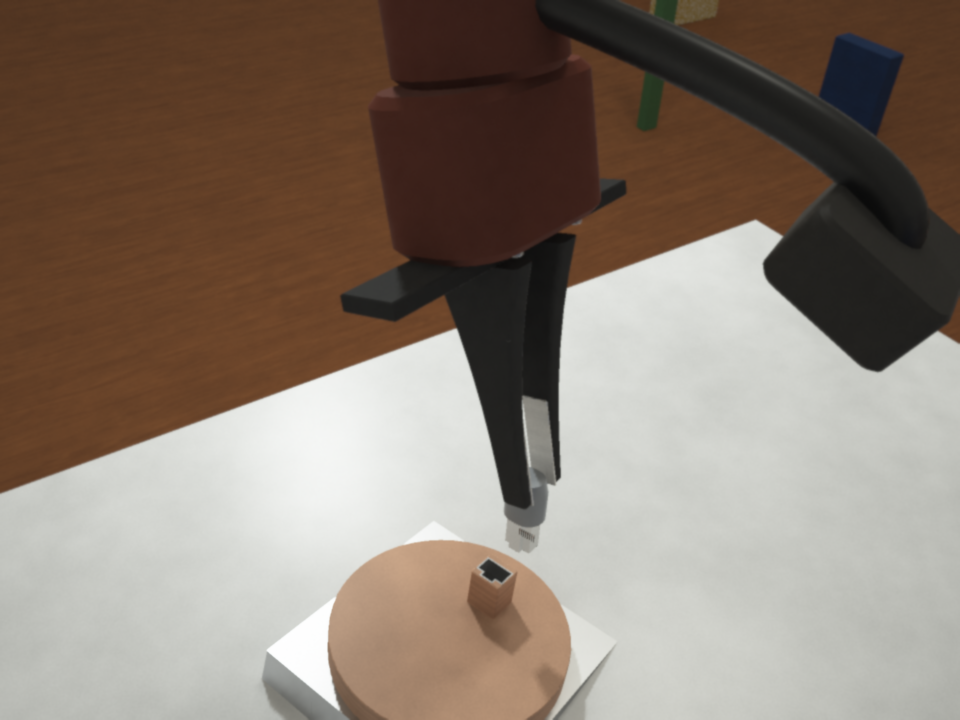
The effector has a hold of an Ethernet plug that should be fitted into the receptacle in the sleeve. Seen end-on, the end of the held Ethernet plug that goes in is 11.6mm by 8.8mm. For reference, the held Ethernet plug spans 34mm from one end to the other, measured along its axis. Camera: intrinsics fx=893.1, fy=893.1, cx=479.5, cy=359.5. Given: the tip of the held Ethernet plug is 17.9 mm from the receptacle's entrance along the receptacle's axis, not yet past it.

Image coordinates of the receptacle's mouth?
(494,570)
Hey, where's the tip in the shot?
(521,543)
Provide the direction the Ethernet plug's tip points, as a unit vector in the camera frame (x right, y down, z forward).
[-0.06, 0.86, 0.51]
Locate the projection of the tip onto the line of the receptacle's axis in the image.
(500,539)
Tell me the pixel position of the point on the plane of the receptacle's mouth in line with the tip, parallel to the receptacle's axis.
(515,574)
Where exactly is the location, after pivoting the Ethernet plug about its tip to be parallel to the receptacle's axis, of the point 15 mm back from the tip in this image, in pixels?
(526,516)
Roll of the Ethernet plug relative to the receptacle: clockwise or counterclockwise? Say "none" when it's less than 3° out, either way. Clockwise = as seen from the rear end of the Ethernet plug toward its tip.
none
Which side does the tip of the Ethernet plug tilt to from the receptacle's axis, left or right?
right
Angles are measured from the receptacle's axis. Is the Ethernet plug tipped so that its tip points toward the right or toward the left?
Its tip points toward the right.
